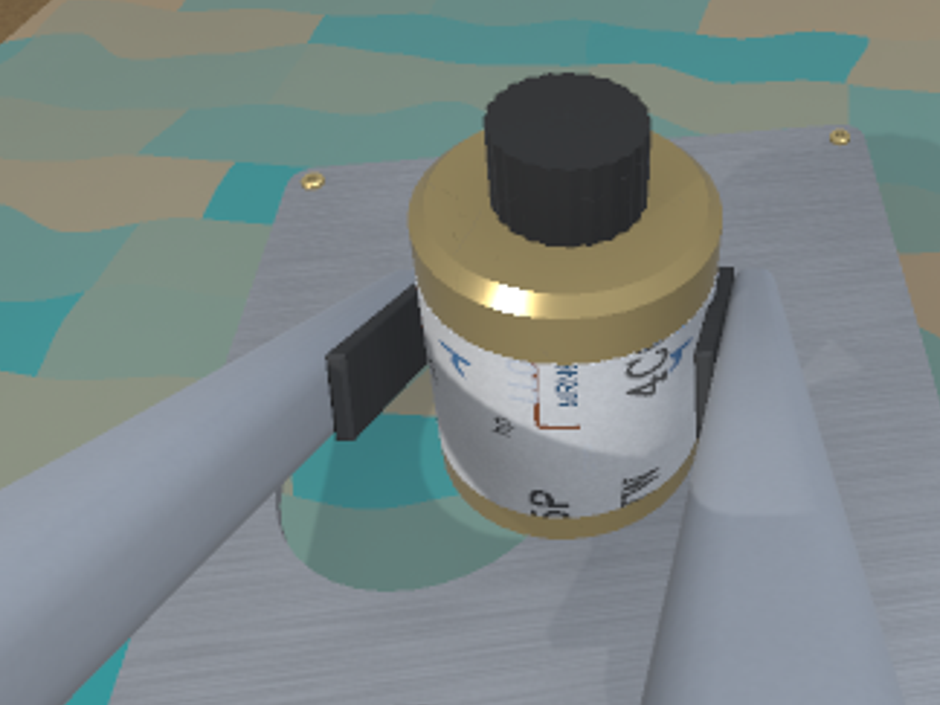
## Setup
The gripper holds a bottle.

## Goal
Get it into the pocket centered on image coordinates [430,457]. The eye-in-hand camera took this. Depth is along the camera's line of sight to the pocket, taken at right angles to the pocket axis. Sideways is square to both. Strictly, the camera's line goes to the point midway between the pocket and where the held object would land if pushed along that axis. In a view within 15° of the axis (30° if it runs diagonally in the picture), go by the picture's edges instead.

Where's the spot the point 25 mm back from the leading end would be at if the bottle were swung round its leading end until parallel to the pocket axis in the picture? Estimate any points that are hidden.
[547, 330]

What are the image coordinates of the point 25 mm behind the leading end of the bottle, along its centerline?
[572, 329]

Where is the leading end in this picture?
[574, 436]

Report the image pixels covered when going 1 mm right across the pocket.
6.7

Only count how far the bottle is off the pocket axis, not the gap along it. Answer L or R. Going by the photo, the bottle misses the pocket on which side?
R

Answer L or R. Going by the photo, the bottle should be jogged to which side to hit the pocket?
L

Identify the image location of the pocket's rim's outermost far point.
[404, 357]

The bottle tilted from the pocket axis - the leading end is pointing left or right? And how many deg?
7° left

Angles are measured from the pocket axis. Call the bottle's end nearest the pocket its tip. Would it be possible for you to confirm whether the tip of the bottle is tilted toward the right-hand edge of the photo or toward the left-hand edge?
It is tilted toward the left-hand edge.

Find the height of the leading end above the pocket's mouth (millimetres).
6

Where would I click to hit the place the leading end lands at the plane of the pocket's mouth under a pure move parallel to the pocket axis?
[579, 457]

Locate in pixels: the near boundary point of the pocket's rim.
[462, 576]
